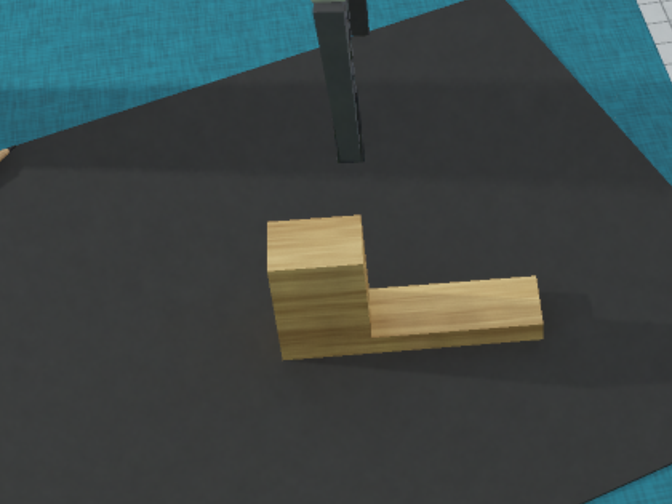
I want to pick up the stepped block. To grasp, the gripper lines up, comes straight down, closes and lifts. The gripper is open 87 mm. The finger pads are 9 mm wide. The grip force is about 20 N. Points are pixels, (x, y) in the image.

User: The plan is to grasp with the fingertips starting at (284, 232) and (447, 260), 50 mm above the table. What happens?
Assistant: It slips out as the fingers close.
